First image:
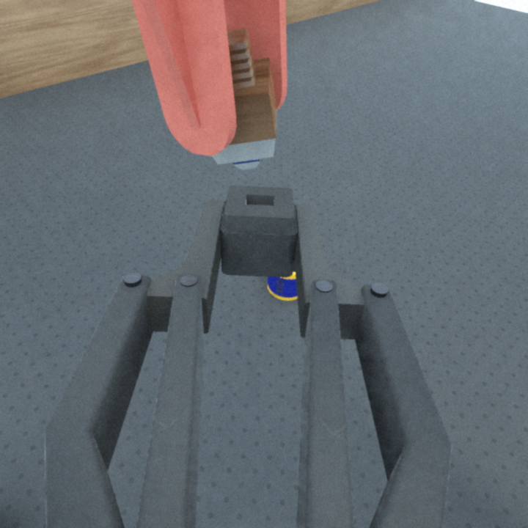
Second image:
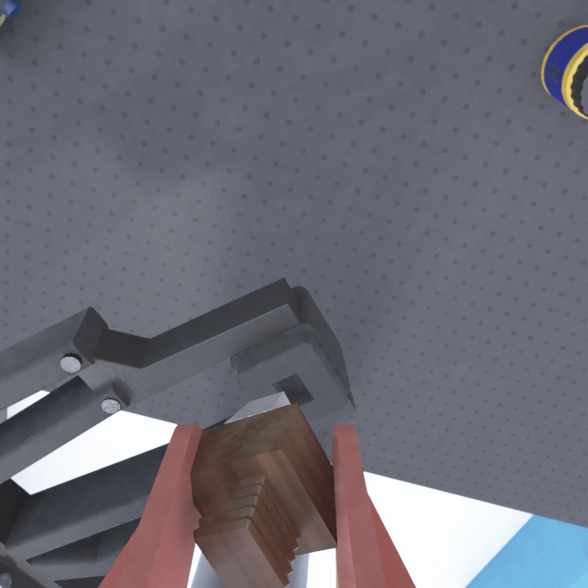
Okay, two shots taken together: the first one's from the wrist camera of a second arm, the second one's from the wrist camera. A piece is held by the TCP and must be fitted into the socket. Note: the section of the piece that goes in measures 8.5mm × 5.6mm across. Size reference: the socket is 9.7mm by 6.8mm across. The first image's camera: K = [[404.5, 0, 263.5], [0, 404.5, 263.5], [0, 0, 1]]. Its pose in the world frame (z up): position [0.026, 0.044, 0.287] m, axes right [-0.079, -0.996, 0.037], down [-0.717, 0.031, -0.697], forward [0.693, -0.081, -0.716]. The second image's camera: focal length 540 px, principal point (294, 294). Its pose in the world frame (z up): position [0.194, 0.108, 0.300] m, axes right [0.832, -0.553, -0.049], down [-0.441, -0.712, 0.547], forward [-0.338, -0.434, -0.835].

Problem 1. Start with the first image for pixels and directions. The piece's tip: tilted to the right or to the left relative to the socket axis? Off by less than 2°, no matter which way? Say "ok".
Right
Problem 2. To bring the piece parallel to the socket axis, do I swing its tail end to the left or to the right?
Right
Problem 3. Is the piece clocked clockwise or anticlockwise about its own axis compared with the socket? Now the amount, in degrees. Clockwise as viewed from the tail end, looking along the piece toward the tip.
1° clockwise
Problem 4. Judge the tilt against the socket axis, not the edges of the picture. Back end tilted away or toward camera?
toward
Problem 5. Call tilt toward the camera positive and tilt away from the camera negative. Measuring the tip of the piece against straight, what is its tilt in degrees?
-11°
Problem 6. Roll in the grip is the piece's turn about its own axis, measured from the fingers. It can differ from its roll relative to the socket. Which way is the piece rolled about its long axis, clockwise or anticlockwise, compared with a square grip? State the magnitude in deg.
27° anticlockwise
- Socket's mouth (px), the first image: (260, 200)
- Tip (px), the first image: (249, 166)
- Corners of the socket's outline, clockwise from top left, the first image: (246, 194), (274, 195), (274, 205), (245, 204)
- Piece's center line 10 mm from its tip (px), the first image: (242, 139)
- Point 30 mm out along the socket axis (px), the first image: (264, 111)
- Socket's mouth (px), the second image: (293, 392)
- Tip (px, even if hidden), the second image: (289, 414)
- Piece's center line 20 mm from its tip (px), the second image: (268, 478)
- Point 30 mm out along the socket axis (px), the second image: (302, 491)
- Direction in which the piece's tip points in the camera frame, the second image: [0.20, -0.40, 0.89]
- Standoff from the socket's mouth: 12.1 mm
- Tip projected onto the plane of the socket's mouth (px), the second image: (287, 380)
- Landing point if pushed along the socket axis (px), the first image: (248, 198)
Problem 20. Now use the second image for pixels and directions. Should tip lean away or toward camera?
toward
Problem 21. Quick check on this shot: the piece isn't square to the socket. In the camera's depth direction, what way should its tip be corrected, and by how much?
Toward the camera, 7°
